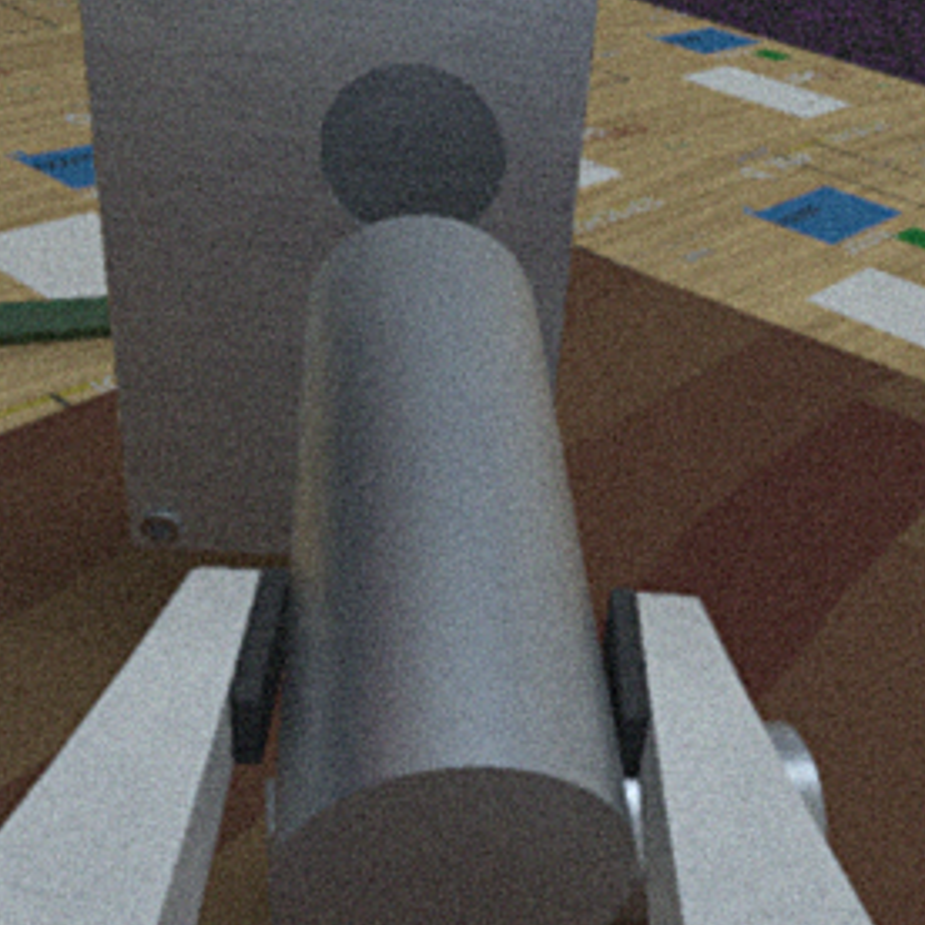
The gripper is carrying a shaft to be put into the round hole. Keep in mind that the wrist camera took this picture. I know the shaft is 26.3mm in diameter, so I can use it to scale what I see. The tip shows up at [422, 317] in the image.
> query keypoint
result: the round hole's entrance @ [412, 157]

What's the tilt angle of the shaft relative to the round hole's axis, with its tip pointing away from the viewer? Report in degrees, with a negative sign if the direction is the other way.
-6
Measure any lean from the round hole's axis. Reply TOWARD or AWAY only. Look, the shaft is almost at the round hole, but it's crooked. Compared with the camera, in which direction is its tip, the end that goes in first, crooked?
TOWARD
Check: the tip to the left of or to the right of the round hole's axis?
right
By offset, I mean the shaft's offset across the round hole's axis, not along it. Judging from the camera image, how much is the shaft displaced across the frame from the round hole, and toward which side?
3.5 mm toward the right
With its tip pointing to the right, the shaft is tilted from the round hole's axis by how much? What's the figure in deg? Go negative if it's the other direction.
-5
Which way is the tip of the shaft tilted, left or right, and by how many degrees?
Left, 5 degrees
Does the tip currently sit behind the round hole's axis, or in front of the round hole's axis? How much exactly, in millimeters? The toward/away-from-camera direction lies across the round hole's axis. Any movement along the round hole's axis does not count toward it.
3.9 mm behind
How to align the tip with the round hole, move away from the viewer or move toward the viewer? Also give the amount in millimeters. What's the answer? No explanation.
3.9 mm toward
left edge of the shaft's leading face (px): [307, 307]
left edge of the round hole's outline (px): [318, 143]
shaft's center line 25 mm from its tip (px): [430, 446]
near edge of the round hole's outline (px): [422, 64]
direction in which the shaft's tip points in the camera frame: [-0.15, -0.63, 0.76]
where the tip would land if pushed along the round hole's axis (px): [434, 187]
